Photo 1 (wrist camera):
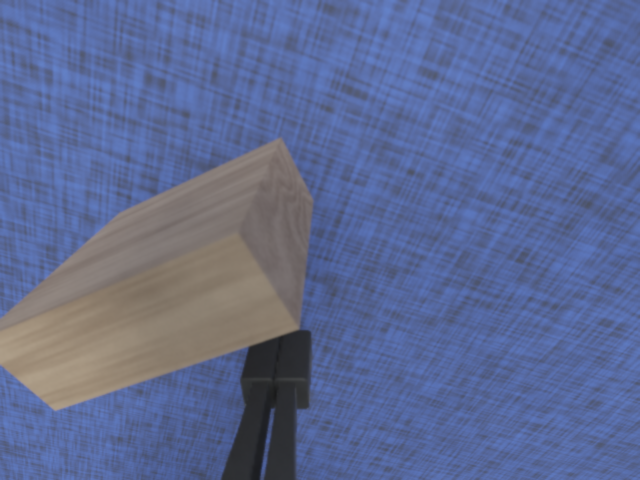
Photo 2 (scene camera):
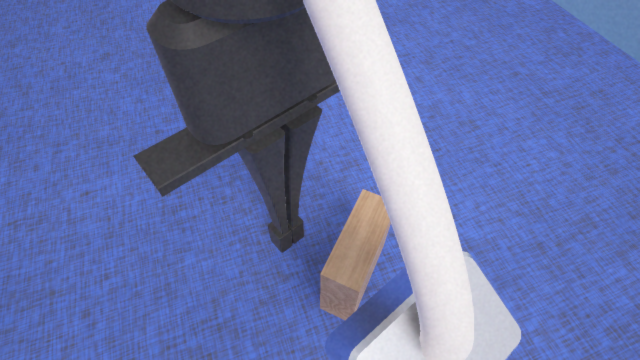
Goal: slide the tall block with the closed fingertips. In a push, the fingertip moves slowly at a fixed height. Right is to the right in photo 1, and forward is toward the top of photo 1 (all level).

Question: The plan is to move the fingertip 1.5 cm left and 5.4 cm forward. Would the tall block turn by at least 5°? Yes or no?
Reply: Yes

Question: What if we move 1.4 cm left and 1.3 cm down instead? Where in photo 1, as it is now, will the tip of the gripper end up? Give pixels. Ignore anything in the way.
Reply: [249, 318]

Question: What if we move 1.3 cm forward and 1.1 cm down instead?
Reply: [284, 295]
